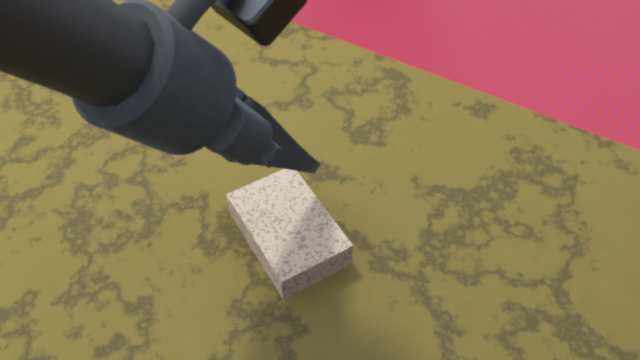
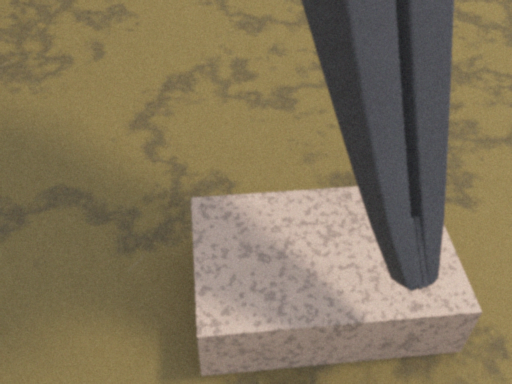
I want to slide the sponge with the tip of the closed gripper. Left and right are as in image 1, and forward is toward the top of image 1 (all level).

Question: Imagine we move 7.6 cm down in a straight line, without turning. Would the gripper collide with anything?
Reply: Yes.
